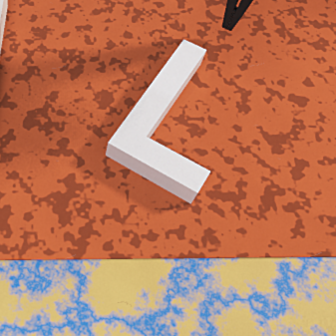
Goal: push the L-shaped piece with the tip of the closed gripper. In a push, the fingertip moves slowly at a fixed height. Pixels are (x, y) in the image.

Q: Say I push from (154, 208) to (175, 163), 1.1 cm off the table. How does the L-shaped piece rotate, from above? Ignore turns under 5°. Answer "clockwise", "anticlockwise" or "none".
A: anticlockwise
